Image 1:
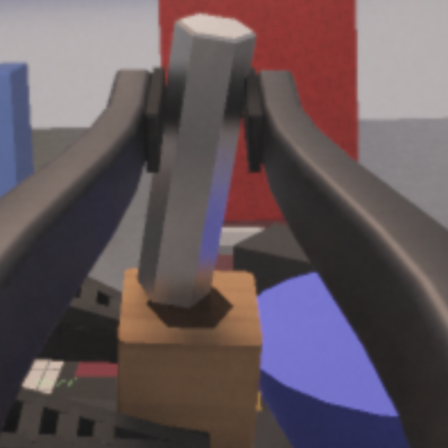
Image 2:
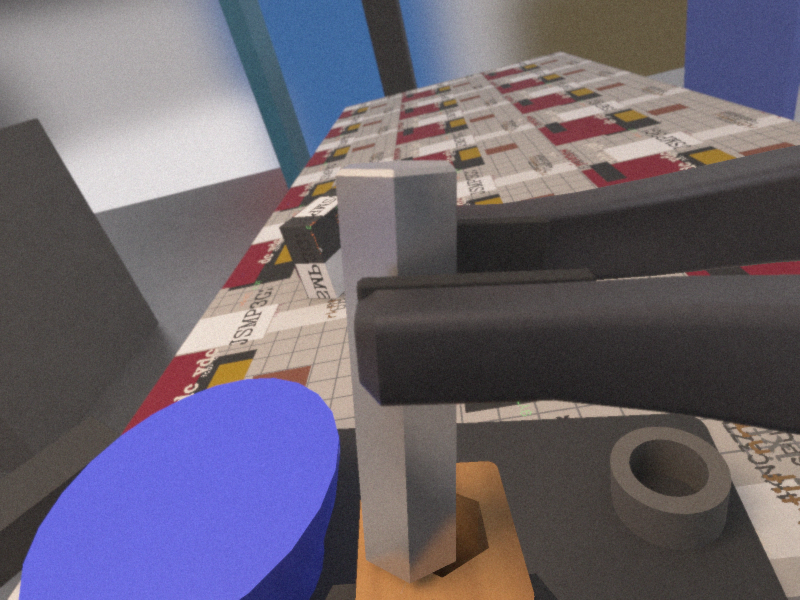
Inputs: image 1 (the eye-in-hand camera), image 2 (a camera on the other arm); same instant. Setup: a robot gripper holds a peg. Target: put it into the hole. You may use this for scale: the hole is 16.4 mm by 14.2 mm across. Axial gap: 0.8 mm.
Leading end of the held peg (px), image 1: (173, 288)
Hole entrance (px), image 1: (190, 304)

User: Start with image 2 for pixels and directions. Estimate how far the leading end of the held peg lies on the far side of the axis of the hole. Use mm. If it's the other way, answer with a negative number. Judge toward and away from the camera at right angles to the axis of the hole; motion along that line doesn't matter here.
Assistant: -3.4
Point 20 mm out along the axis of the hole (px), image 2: (435, 418)
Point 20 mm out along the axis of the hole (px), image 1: (195, 207)
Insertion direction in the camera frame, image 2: [0.04, 0.90, 0.43]

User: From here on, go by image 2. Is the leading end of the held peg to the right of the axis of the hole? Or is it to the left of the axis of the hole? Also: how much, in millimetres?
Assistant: Left, 3.7 mm

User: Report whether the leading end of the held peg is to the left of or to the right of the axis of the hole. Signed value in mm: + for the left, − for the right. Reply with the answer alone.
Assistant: 3.7

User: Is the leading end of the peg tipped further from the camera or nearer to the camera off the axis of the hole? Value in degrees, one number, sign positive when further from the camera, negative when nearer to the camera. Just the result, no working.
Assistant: -5.6

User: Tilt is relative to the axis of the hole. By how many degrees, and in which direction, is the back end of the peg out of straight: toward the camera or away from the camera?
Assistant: 5.6°, away from the camera
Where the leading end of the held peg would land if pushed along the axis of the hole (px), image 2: (411, 546)
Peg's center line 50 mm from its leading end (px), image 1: (214, 37)
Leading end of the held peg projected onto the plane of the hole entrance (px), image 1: (172, 292)
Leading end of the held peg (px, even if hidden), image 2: (411, 542)
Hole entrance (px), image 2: (436, 526)
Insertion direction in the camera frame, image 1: [-0.05, 0.95, 0.31]

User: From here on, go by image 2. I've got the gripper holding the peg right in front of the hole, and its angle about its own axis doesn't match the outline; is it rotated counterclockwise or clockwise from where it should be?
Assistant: It's rotated 4.2° clockwise from where it should be.

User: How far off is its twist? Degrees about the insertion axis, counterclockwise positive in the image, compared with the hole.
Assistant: -4.2

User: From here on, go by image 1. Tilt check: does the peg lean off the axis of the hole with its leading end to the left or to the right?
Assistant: Left

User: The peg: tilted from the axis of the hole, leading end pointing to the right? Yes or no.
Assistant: No
